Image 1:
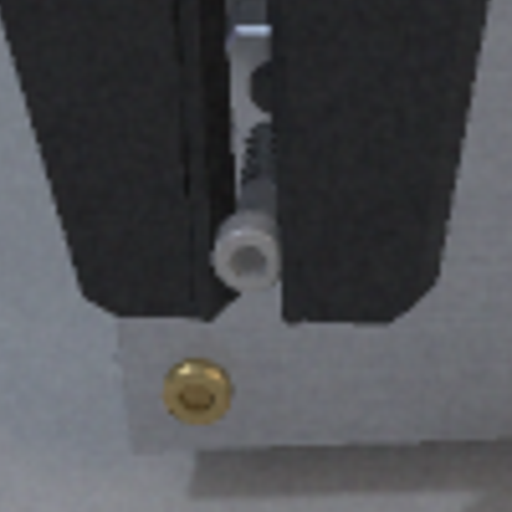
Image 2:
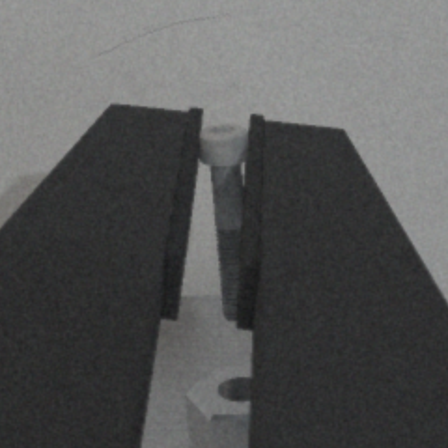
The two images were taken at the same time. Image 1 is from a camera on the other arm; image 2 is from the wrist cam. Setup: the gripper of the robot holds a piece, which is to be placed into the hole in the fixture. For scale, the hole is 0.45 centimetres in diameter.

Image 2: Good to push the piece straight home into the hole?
Yes. It's lined up and straight, so slide it straight in.
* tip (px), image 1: [269, 139]
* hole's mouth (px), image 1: [280, 88]
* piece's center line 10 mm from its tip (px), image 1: [257, 206]
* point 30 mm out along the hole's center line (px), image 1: [243, 293]
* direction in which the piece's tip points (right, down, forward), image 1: [-0.03, -0.55, 0.84]
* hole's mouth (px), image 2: [241, 389]
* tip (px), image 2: [238, 315]
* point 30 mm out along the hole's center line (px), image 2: [216, 75]
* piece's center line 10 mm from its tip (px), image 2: [229, 212]
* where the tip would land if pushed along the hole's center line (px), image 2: [244, 386]
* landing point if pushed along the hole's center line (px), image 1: [277, 94]
